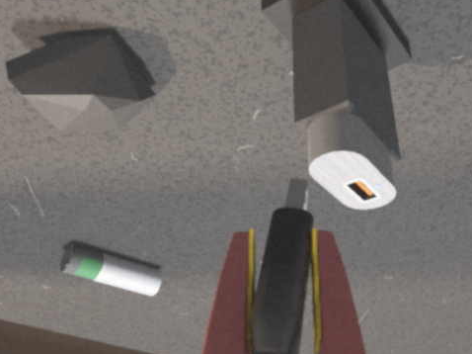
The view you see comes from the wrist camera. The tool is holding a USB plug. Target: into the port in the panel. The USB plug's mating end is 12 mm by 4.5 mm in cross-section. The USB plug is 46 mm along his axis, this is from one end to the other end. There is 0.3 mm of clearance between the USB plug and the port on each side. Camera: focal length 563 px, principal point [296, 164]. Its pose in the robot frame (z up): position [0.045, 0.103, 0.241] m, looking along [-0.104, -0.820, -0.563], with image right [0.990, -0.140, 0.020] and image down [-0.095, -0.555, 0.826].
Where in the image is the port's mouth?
[362, 190]

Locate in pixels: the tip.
[298, 196]

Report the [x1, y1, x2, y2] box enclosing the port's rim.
[345, 179, 378, 201]

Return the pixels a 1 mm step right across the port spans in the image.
3.2

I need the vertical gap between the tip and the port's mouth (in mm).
21.2 mm

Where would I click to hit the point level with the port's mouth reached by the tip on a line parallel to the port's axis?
[296, 128]

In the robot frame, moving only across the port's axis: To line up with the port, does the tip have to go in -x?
No

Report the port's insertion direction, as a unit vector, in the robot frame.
[0.00, 0.00, -1.00]

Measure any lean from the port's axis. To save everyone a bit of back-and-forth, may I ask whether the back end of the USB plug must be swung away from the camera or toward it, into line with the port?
Away

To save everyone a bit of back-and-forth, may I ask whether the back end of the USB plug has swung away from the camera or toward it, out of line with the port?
Toward

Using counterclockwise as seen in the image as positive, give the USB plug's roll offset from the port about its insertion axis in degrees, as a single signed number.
-34

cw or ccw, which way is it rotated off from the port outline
cw

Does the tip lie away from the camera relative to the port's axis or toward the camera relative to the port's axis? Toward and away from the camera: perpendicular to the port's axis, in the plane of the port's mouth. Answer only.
Toward

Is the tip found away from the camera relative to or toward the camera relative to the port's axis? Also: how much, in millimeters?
Toward, 34.4 mm

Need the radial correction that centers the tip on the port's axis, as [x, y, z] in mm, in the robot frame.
[16.0, -35.2, 0.0]

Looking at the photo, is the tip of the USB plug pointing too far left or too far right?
It's pointing too far right.

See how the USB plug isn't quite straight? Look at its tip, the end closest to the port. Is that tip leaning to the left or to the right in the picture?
Right

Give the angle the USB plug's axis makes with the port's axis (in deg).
18°
